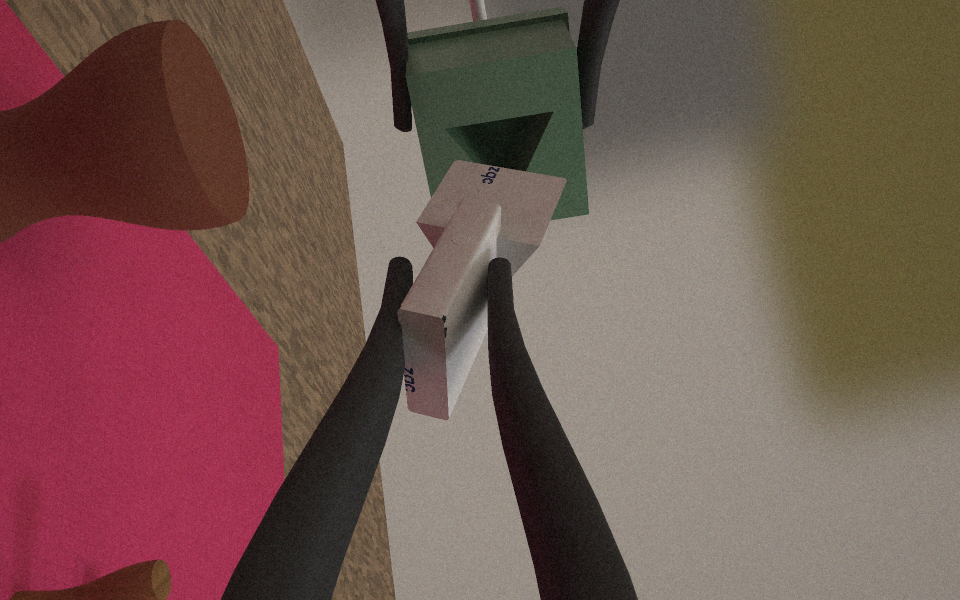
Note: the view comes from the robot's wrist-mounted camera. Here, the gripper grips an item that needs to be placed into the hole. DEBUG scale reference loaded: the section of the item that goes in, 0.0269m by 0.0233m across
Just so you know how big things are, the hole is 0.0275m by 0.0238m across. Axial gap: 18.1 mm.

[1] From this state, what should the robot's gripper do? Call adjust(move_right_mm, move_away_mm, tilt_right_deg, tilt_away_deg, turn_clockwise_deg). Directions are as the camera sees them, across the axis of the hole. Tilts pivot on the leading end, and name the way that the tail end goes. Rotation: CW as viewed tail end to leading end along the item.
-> adjust(0.1, -3.7, 21, -4, -9)
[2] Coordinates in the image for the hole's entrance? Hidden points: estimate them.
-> (503, 149)
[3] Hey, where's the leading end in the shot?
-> (510, 195)
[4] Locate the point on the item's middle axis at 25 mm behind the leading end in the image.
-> (478, 259)
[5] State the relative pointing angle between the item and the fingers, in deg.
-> 20
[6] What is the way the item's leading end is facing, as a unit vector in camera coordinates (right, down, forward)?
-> [0.30, -0.65, 0.70]
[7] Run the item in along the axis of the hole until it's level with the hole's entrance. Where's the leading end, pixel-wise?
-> (504, 162)
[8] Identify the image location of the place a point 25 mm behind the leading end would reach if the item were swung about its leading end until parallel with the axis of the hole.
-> (519, 250)
